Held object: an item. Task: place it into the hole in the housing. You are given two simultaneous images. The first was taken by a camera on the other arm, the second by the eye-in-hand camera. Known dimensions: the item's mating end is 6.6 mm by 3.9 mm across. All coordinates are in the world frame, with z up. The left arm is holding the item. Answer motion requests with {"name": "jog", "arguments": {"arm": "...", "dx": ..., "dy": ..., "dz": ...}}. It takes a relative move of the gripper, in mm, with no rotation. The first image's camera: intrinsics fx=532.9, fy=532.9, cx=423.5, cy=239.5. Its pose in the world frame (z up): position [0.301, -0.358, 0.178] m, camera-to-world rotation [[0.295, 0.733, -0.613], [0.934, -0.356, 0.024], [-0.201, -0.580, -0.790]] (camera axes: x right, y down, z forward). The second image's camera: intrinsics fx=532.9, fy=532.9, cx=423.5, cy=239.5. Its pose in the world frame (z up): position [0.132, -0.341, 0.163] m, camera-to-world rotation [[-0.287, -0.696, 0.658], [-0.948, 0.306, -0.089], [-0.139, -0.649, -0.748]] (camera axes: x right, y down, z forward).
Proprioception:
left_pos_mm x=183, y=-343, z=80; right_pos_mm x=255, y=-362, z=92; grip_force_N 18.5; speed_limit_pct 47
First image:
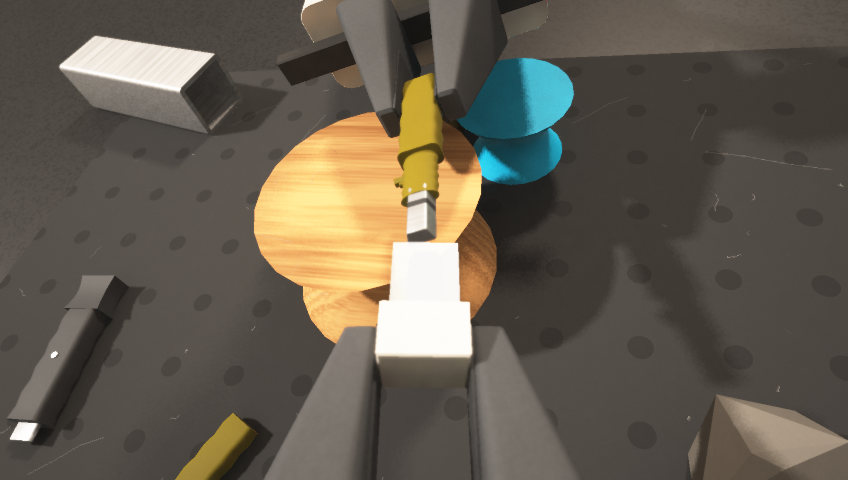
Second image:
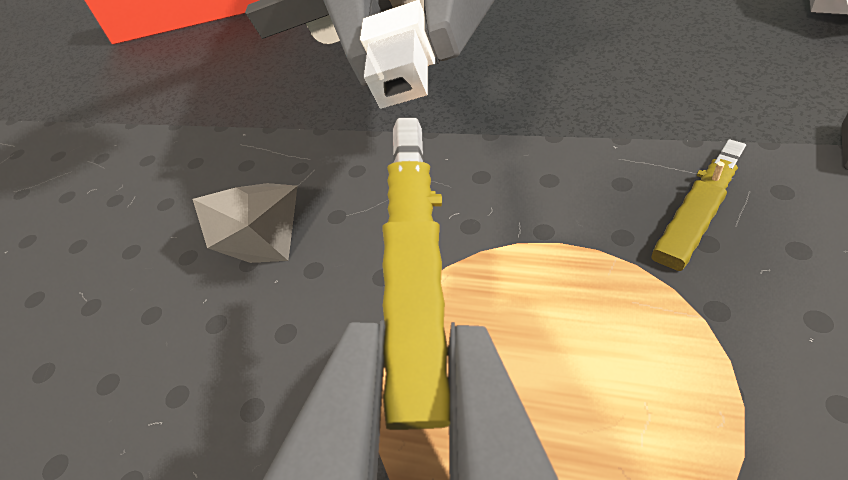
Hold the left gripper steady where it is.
{"name": "jog", "arguments": {"arm": "left", "dx": 0, "dy": 0, "dz": 0}}
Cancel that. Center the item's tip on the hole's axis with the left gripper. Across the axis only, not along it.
{"name": "jog", "arguments": {"arm": "left", "dx": 1, "dy": 2, "dz": 4}}
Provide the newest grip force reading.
18.5 N
